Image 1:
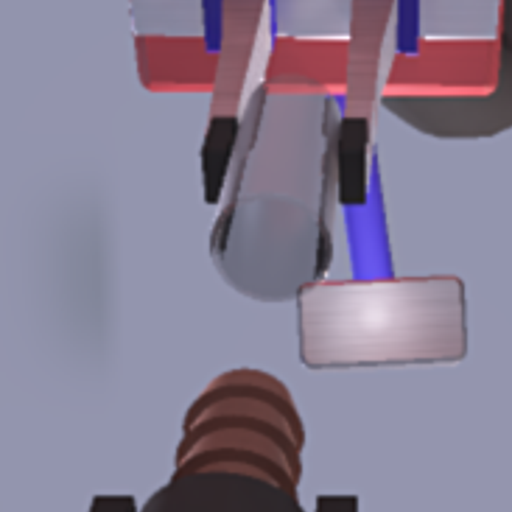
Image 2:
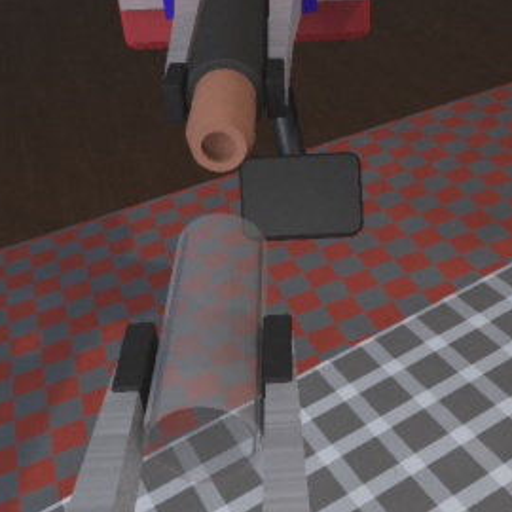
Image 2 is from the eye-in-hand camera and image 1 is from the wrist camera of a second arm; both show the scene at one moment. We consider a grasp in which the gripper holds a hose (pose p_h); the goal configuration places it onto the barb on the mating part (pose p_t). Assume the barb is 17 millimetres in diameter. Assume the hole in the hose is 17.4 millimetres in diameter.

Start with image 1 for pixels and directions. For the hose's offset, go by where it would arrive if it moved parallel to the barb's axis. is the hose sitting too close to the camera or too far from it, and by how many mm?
too close to the camera, 10.1 mm
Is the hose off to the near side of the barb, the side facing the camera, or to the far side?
near
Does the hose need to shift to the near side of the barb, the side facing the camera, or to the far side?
far
